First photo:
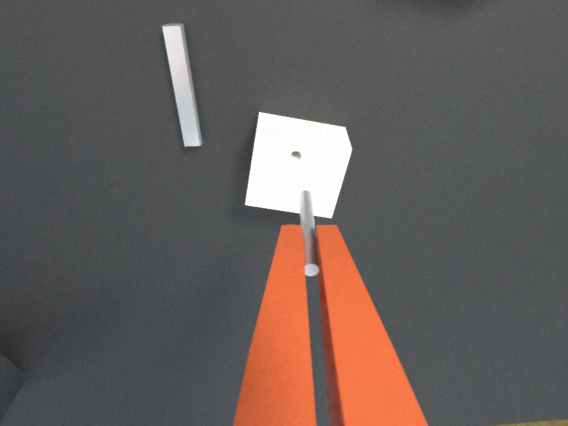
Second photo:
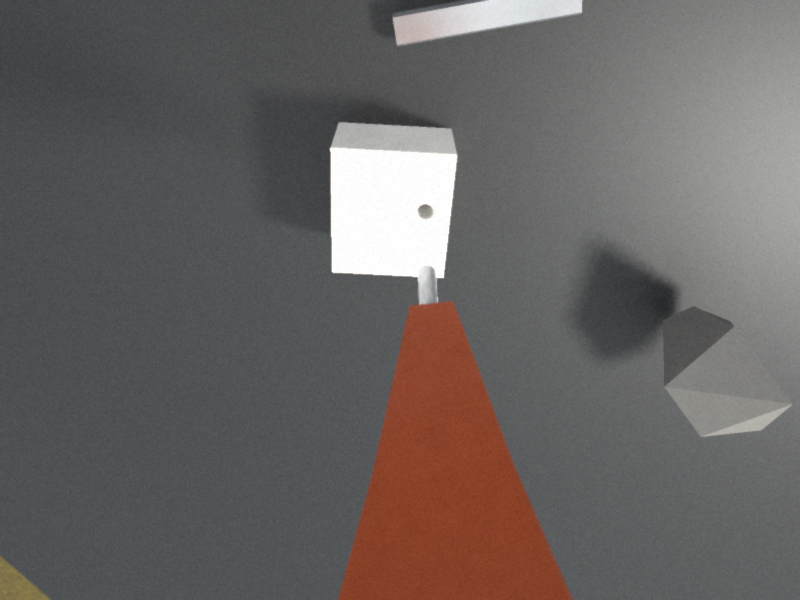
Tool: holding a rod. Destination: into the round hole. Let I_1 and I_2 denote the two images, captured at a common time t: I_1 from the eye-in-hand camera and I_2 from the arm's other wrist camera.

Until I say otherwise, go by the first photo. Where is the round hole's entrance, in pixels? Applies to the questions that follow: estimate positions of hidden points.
(295, 156)
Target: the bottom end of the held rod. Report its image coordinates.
(305, 195)
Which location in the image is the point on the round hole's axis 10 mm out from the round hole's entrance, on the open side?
(296, 166)
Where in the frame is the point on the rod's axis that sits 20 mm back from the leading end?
(307, 223)
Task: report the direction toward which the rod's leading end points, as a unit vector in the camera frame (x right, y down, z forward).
[0.00, -0.56, 0.83]
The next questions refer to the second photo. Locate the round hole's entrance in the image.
(424, 212)
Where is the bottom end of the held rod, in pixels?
(426, 272)
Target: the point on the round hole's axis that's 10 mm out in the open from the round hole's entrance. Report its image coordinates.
(425, 225)
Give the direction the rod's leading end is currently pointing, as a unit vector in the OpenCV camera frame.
[0.01, -0.55, 0.83]
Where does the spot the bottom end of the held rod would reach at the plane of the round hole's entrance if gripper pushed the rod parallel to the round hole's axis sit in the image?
(423, 221)
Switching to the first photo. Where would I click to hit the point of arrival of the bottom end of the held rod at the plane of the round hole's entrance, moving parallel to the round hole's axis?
(302, 158)
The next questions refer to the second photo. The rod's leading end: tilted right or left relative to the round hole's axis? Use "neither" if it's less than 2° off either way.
neither
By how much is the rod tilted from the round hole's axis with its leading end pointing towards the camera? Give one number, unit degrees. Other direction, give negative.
0.0
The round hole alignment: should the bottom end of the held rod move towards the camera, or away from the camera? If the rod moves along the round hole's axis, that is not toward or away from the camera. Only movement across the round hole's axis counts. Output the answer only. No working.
Towards
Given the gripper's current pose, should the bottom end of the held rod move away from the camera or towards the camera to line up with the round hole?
Towards
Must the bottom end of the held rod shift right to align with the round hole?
Yes
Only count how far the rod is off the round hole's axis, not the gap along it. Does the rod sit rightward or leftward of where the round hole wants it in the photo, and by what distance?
Leftward, 1 mm
